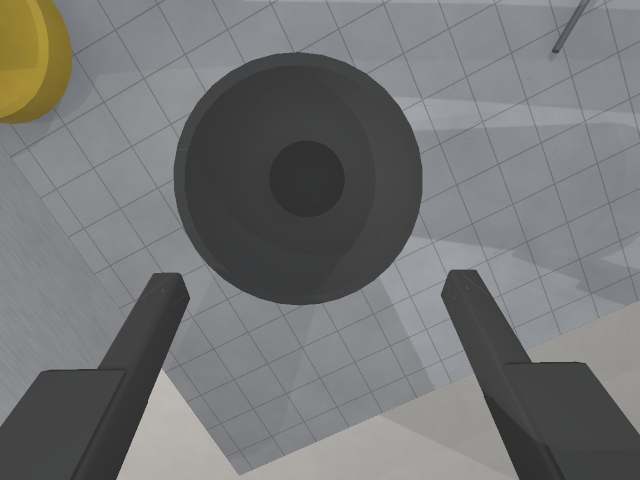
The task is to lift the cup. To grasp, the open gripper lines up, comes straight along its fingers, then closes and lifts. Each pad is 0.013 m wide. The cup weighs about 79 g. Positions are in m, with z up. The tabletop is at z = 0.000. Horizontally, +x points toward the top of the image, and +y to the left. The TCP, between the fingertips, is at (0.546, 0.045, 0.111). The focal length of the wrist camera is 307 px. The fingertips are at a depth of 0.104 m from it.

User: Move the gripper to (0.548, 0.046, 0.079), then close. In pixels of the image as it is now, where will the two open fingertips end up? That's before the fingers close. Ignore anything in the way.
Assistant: (216, 255) and (414, 253)

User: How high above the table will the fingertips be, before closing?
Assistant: 0.079 m

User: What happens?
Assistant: It slips out as the fingers close.

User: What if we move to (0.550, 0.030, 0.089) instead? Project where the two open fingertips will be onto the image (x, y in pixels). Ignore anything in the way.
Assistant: (247, 256) and (459, 254)

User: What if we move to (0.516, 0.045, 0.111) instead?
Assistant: (195, 364) and (435, 360)

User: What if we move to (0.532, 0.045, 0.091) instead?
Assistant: (210, 299) and (420, 296)

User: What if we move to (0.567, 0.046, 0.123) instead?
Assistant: (162, 233) and (466, 230)

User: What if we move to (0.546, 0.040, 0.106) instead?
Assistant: (207, 279) and (451, 276)

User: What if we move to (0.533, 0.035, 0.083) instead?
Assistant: (239, 289) and (437, 287)

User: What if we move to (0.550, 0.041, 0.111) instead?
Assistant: (199, 273) and (457, 270)

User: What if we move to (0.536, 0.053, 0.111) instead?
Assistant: (166, 313) and (417, 310)
